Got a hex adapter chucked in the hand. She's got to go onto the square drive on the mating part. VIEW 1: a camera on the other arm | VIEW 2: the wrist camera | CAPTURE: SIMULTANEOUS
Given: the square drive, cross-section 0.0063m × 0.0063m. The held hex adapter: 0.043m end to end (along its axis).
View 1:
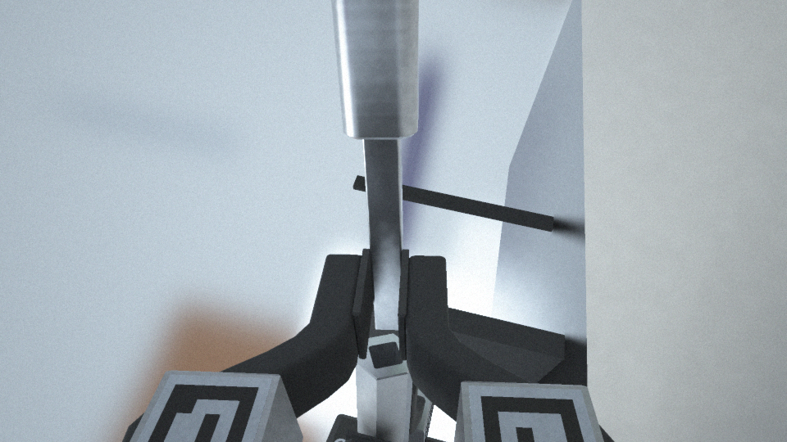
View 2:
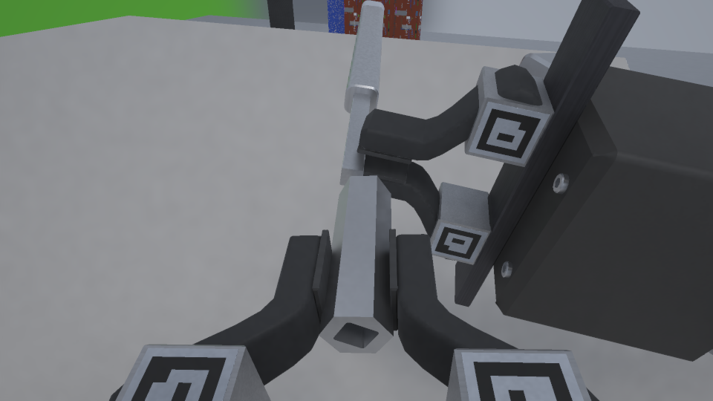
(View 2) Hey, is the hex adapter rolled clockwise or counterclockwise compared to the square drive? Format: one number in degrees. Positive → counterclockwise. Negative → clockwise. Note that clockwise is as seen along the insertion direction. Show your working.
Across its leading end, its midline runs from (344, 184) to (384, 201)
Matched to the square drive, that would run from (342, 190) to (387, 196)
So it's rolled about 19° clockwise
Final answer: -19
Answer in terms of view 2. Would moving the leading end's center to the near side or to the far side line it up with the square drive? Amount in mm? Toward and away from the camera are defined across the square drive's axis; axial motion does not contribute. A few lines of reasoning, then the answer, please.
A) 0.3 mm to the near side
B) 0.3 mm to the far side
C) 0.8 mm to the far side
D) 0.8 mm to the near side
View 2: leading end at (364, 193), square drive at (351, 178)
View 1: leading end at (385, 354), square drive at (390, 319)
Let g be the gap along the axis, d the offset away from view 2's camera, and s the offset to the right in view 2
s ≈ 4.2 mm
In view 2 it looks 3.7 mm out along the axis: 0.63 g + 0.78 d - 0.02 s = 3.7
In view 1 it looks -1.4 mm across the axis (right is positive): 0.99 d - 0.15 s = -1.4
Solving: g = 7.0 mm, d = -0.8 mm
Final answer: C
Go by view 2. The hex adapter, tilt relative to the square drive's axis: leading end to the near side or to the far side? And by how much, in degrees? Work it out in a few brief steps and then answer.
Leading end at (364, 193)
30 mm back along its center line: (359, 280)
If it were straight, that would be at (357, 284)
The difference has a component of 4.0 px to the near side
At about 2.78 px/mm, that's 4.0 / 2.78 = 1.4 mm
Its back end leans asin(1.4 / 30) = 3° that way, so its leading end points to the far side
Final answer: 3° to the far side
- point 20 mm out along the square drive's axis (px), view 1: (392, 376)
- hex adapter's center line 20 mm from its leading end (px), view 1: (384, 408)
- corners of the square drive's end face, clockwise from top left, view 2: (341, 167), (363, 171), (360, 187), (339, 184)
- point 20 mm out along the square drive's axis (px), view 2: (345, 228)
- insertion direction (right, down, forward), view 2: [0.07, -0.67, 0.74]
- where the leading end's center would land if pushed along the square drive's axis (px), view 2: (366, 177)
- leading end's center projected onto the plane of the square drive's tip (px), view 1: (384, 333)
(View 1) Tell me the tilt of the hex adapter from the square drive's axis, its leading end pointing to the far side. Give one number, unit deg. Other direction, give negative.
0
